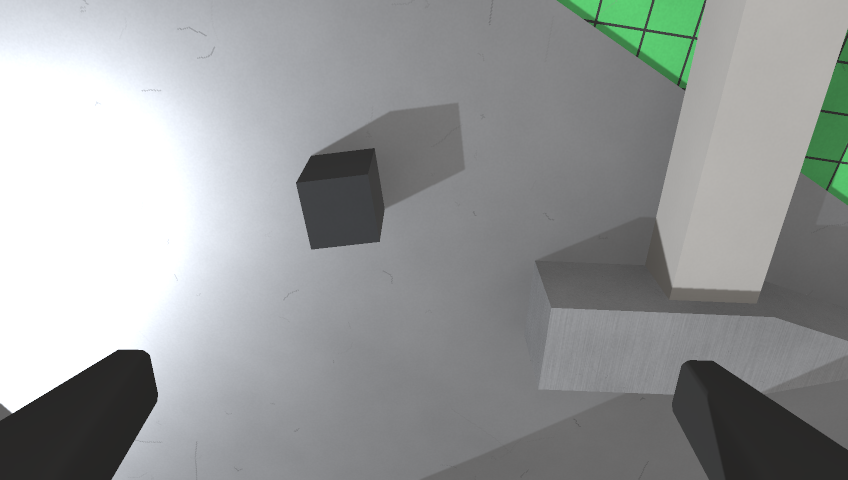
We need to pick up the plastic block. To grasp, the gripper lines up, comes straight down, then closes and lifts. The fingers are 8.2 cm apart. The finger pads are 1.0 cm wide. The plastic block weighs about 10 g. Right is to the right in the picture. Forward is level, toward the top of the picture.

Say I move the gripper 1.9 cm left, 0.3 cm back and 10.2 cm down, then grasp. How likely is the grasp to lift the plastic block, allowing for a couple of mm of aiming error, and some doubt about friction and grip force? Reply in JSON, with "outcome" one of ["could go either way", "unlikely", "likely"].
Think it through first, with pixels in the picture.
Open fingertips: [226, 175] and [490, 180]
Their height above the table: 1.2 cm
Way in: clear.
The fingers overlap it by 1.4 cm from their tips.
Width at the pads: 2.0 cm
Once gripped, the pads press on it head-on.
Weight: about 10 g
Center of mass: [343, 197], 0.7 cm horizontally from the middle of where it's gripped
The pads can hold that.
Answer: {"outcome": "likely"}

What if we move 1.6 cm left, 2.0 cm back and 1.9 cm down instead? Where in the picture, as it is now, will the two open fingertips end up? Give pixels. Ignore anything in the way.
[130, 394] and [540, 402]

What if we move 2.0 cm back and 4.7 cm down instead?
[249, 318] and [588, 324]
